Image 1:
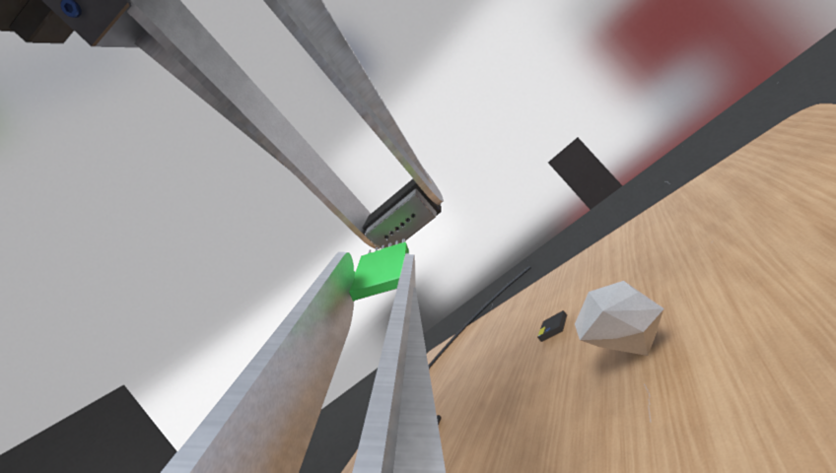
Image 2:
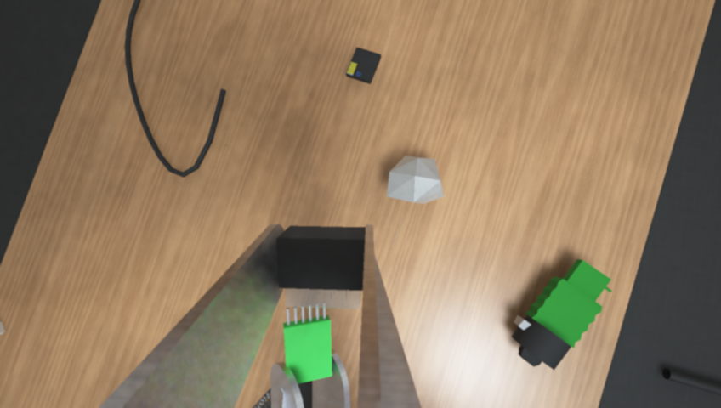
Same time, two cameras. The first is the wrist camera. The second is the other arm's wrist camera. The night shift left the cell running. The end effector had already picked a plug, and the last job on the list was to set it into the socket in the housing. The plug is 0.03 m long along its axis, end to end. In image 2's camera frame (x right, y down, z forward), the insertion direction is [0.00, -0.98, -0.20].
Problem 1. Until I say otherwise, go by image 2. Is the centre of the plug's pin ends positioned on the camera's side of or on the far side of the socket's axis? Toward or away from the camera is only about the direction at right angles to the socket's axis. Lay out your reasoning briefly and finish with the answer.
Image 2: tip at (306, 305), socket at (325, 300)
Image 1: tip at (386, 245), socket at (399, 226)
Let g be the gap along the axis, d the offset away from image 2's camera, and s the offset to the right in image 2
s ≈ -6.6 mm
In image 2 it looks 1.4 mm out along the axis: 0.89 g - 0.46 d - 0.01 s = 1.4
In image 1 it looks 7.5 mm out along the axis: 0.33 g + 0.7 d - 0.63 s = 7.5
Solving: g = 3.2 mm, d = 3.3 mm
=> Far side

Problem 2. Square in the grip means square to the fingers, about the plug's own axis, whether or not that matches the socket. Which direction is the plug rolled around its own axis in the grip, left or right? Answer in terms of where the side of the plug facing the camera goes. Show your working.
Across its tip, its midline runs from (286, 308) to (325, 302)
Square in the fingers, that would run from (288, 311) to (322, 299)
So it's rolled about 19° left
=> Left

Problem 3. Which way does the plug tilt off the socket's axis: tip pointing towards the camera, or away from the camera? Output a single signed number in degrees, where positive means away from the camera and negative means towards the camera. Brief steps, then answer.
Tip at (306, 305)
30 mm back along its center line: (309, 377)
If it were straight, that would be at (308, 380)
The difference has a component of 2.6 px away from the camera
At about 1.94 px/mm, that's 2.6 / 1.94 = 1.3 mm
Its rear end leans asin(1.3 / 30) = 2° that way, so its tip points towards the camera
=> -2

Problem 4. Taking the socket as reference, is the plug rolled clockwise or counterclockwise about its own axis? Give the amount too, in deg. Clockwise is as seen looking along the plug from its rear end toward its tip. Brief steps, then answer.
Across its tip, its midline runs from (286, 308) to (325, 302)
Matched to the socket, that would run from (287, 304) to (325, 306)
So it's rolled about 22° clockwise
=> Clockwise, 22°

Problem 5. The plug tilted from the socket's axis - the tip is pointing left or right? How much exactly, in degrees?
0°
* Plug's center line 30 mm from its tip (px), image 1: (377, 288)
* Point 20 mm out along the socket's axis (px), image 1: (394, 248)
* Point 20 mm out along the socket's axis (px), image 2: (326, 352)
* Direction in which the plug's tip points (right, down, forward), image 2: [0.00, -0.97, -0.24]
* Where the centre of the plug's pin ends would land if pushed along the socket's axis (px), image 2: (305, 296)
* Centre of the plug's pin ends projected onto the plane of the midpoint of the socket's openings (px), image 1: (387, 242)
